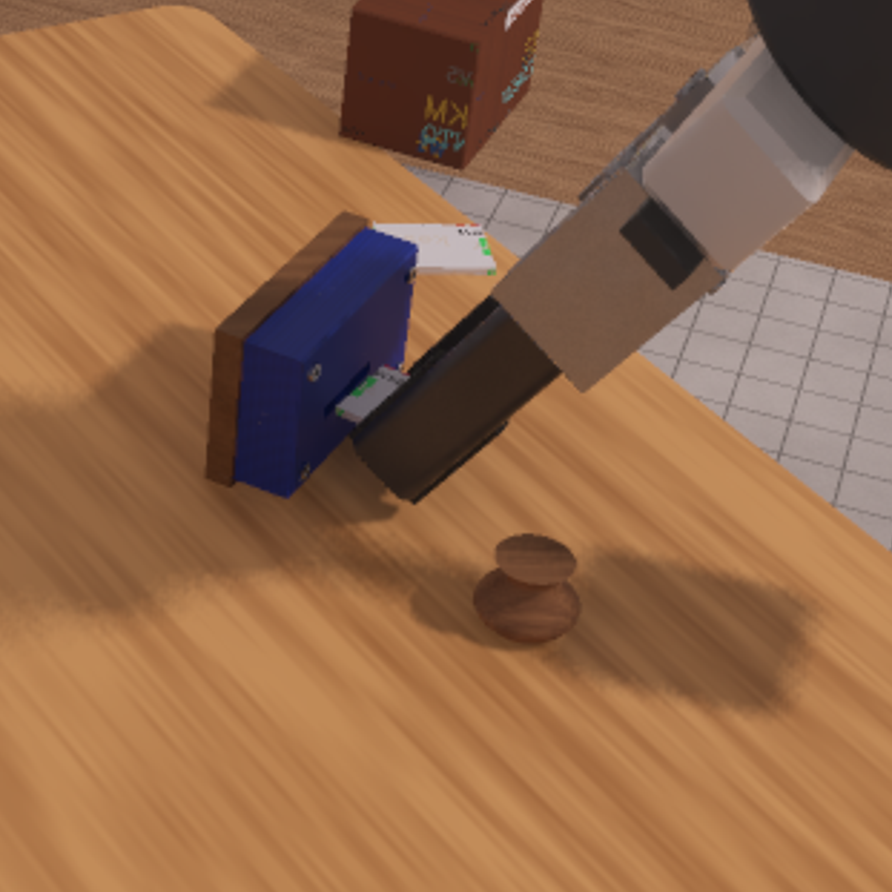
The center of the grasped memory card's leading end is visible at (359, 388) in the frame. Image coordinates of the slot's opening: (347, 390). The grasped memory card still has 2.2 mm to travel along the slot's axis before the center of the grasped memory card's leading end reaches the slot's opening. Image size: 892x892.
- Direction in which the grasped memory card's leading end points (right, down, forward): [-0.86, -0.41, 0.29]
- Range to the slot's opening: 57.1 cm
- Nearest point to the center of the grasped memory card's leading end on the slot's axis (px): (355, 392)
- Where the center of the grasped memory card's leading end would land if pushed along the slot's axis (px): (351, 385)
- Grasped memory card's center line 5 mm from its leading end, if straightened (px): (377, 395)
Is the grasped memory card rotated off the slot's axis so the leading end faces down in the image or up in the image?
Up
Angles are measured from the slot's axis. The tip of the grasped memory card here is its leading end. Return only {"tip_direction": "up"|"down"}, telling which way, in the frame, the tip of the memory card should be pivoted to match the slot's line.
{"tip_direction": "down"}
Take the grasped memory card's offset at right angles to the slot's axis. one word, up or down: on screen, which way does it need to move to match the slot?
down
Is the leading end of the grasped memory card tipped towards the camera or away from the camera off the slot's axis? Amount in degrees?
3 deg away
